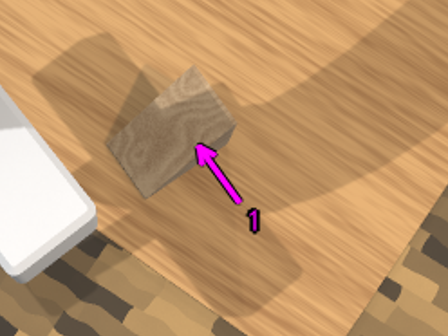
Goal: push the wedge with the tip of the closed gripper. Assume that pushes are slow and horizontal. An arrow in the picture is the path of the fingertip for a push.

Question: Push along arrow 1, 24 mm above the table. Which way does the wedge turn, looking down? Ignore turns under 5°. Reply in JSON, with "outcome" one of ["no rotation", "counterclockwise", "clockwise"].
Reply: {"outcome": "no rotation"}
